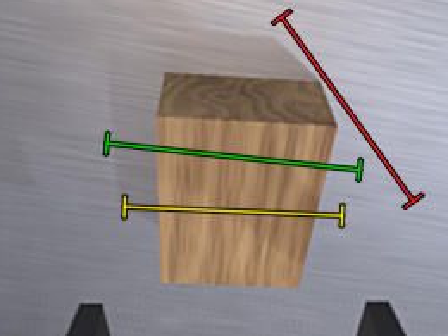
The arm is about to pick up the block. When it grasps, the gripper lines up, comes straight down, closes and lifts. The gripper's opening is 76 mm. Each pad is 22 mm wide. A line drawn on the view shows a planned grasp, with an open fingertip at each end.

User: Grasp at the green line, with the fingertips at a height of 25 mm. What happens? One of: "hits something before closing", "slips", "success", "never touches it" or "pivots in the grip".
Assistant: success
